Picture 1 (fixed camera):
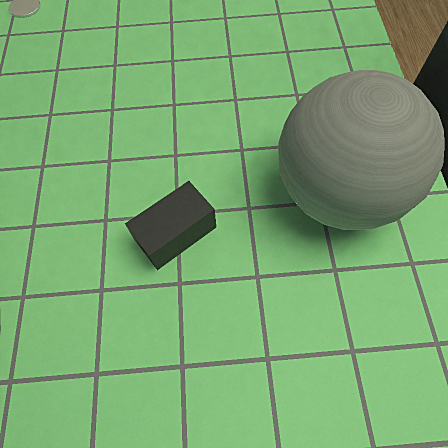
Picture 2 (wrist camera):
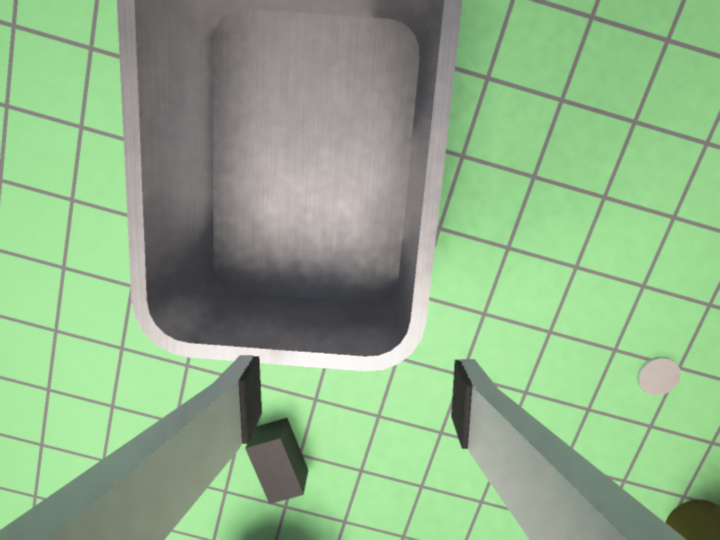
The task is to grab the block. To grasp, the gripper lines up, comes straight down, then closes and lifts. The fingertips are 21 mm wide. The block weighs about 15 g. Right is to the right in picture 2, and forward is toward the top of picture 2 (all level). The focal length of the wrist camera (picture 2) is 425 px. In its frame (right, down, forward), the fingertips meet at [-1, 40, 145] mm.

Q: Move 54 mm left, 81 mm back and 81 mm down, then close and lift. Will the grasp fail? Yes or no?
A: No

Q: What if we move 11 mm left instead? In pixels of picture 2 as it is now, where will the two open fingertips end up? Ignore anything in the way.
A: [230, 384] and [420, 387]
